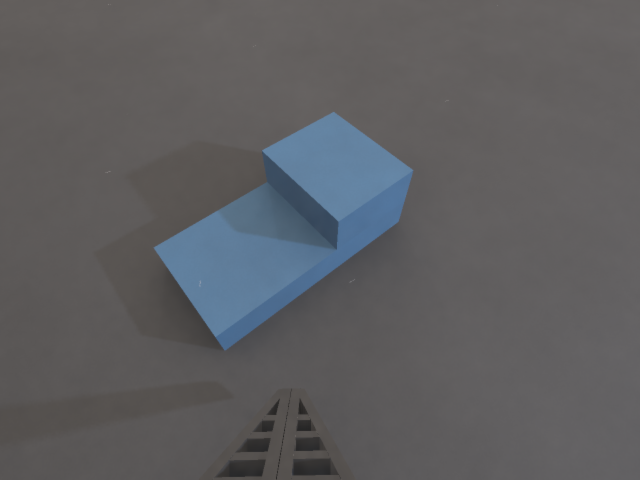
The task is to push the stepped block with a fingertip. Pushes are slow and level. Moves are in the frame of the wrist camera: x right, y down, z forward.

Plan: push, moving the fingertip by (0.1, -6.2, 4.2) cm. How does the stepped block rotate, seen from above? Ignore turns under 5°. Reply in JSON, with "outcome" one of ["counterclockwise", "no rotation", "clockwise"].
{"outcome": "clockwise"}

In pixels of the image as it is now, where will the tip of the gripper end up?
(299, 230)
